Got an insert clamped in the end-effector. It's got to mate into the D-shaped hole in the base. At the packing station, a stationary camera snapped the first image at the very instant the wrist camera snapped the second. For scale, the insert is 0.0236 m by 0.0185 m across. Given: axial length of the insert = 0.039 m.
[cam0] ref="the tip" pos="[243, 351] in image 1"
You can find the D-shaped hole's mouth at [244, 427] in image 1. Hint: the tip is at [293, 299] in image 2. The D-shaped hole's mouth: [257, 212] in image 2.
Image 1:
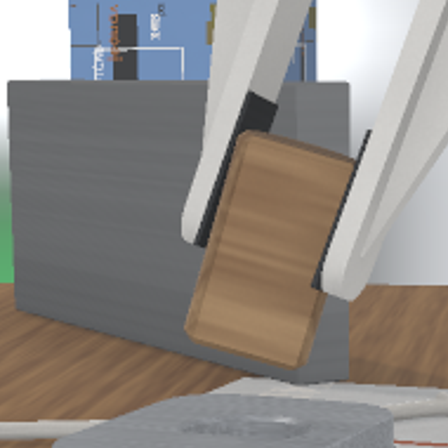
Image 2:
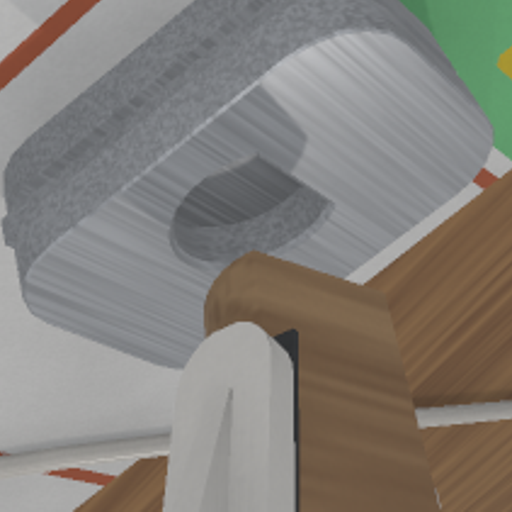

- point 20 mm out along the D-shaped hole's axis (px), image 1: [243, 321]
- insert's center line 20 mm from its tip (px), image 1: [274, 247]
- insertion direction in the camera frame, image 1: [0.02, 0.98, 0.22]
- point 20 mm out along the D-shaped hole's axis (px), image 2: [308, 337]
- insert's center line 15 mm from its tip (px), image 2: [309, 400]
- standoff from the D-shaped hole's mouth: 14.5 mm
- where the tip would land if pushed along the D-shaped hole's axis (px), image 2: [257, 211]
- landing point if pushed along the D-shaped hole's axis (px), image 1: [244, 428]

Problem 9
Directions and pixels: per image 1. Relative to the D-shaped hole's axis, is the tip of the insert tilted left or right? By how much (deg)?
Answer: 17° left

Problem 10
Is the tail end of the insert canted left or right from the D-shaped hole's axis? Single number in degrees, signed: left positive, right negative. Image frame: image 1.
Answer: -17

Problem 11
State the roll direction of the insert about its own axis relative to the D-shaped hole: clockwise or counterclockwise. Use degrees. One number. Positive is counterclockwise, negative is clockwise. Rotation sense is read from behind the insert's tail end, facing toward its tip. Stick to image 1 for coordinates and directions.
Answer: 23

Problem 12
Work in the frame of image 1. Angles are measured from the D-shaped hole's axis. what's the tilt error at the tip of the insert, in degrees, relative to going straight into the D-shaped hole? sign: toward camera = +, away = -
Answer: -3°

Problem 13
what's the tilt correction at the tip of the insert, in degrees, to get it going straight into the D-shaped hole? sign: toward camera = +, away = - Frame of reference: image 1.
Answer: +3°
